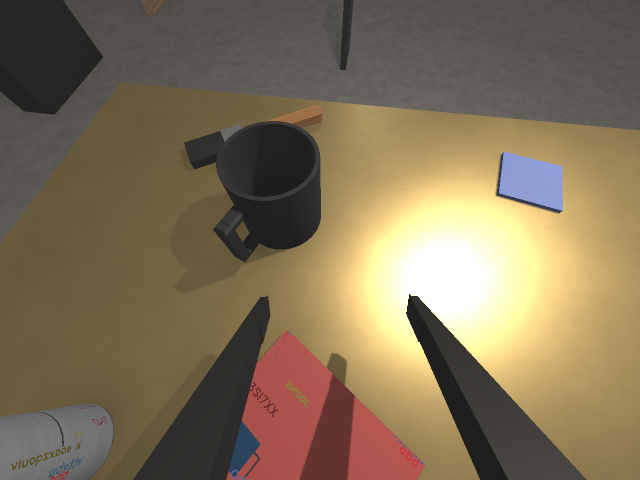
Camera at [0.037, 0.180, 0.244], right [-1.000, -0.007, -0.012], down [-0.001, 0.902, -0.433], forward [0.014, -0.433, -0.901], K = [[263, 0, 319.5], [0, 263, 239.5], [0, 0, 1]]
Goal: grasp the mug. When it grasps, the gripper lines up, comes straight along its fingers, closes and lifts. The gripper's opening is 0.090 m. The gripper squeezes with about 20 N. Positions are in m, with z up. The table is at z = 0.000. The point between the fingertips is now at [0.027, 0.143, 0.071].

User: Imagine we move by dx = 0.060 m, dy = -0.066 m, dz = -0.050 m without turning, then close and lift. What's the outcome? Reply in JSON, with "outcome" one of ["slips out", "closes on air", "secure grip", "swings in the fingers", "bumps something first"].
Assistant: {"outcome": "secure grip"}

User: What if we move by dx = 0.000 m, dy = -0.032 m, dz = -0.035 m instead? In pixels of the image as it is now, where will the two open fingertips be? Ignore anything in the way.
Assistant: [280, 275] and [389, 274]

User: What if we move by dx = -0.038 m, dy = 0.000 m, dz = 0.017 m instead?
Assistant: [327, 299] and [479, 298]

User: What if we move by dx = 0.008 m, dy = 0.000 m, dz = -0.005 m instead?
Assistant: [259, 306] and [393, 305]

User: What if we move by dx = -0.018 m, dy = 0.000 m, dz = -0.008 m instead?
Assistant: [297, 308] and [430, 306]
